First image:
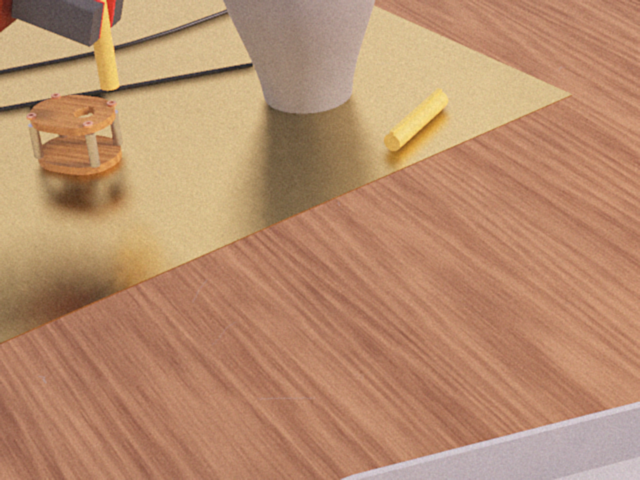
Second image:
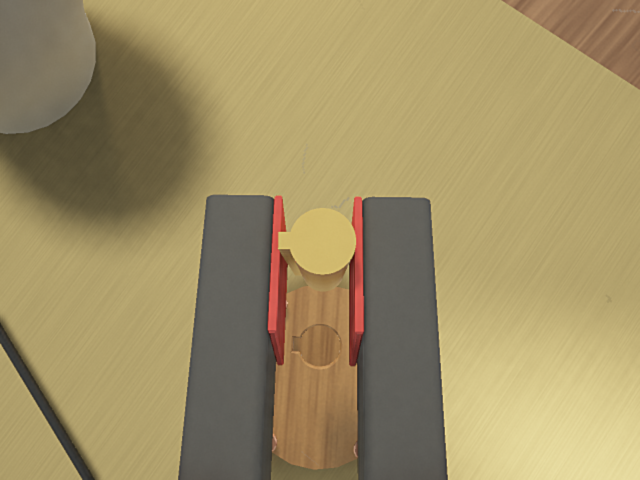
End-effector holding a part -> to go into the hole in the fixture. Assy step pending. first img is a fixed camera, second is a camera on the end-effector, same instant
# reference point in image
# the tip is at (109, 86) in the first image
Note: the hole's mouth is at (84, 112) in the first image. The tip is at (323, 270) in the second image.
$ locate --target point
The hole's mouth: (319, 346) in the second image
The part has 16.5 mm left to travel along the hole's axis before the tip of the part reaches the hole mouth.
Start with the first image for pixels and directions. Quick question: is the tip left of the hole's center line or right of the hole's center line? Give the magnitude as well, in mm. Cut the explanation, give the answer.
right, 14.3 mm
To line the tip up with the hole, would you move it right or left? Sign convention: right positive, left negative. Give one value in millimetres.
-14.3
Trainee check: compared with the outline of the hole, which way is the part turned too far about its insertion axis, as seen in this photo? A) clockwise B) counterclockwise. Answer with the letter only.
B
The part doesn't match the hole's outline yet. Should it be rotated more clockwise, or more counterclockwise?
It should be rotated more clockwise.
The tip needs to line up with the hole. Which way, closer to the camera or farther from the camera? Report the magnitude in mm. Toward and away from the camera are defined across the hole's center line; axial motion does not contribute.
farther, 9.3 mm
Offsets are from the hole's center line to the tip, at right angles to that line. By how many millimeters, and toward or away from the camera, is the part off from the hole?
9.3 mm toward the camera.
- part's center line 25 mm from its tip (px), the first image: (102, 38)
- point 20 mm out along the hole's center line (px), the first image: (77, 75)
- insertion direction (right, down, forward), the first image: [0.06, 0.84, 0.53]
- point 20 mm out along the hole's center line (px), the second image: (319, 350)
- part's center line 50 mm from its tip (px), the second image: (322, 242)
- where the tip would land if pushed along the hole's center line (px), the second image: (323, 275)
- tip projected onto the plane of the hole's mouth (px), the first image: (114, 116)
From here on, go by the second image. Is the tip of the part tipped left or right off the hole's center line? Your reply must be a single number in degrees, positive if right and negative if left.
0
